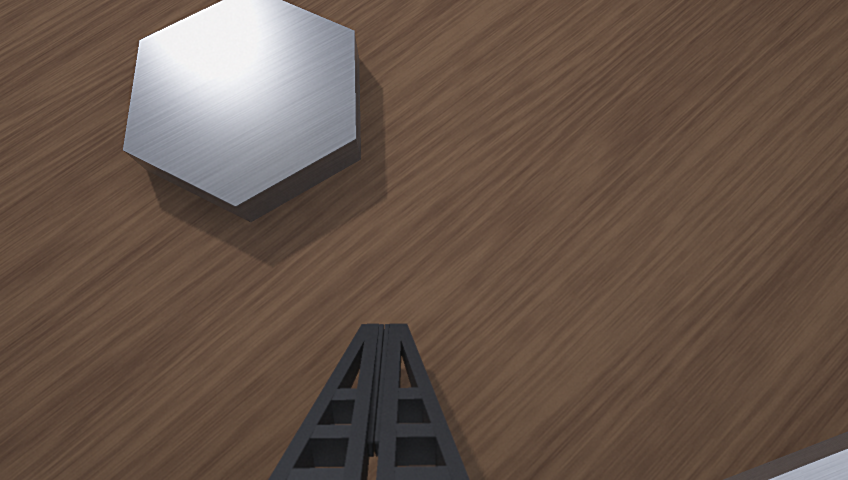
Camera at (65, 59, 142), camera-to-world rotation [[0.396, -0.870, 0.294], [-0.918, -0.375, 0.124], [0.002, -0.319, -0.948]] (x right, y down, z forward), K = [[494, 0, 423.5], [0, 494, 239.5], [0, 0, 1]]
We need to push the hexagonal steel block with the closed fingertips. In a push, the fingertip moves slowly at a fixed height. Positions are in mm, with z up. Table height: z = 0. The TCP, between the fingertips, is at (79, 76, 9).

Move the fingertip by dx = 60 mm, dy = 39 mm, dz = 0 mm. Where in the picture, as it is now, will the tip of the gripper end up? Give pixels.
(351, 103)

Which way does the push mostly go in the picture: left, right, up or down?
up

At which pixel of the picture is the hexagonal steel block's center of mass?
(250, 100)

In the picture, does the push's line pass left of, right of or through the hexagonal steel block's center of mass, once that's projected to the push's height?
Right of it

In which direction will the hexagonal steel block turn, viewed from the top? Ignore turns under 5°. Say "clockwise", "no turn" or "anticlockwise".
anticlockwise

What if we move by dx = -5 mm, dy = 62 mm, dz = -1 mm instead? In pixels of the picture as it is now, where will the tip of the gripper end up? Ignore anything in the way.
(177, 261)

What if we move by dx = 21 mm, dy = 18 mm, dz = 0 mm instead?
(357, 237)

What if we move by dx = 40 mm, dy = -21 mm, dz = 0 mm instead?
(510, 231)

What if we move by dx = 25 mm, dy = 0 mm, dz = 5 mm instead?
(421, 244)
